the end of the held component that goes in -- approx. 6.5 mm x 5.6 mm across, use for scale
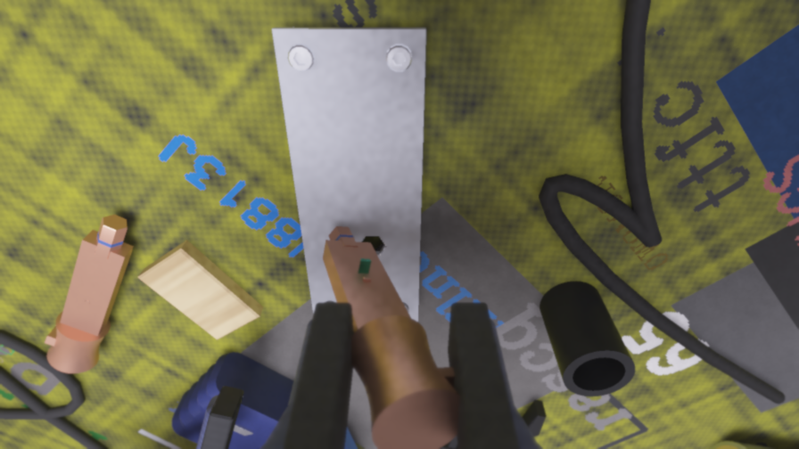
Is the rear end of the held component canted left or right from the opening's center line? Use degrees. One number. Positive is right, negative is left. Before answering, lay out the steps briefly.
Tip at (340, 235)
50 mm back along its center line: (396, 365)
If it were straight, that would be at (303, 403)
The difference has a component of 84.6 px right
At about 5.93 px/mm, that's 84.6 / 5.93 = 14.3 mm
Its rear end leans asin(14.3 / 50) = 17° that way, so its tip points left
Final answer: +17

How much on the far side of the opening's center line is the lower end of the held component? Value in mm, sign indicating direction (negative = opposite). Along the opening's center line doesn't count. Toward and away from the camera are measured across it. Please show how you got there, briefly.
Tip at (340, 235), opening at (372, 246)
Gap along the axis ≈ 2.6 mm
Pushed straight in, it lands at (341, 230)
Its miss has a component of 10.8 px towards the camera
Scale that way ≈ 3.04 px/mm
Offset = 10.8 / 3.04 = 3.6 mm
Final answer: -3.6

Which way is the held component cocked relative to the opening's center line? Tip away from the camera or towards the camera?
Away

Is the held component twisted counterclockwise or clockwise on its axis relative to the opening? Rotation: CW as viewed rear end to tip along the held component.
Clockwise

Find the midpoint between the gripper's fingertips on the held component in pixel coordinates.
(401, 327)

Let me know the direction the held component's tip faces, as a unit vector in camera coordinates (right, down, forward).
[-0.30, -0.42, 0.86]

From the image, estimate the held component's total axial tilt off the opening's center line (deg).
20°
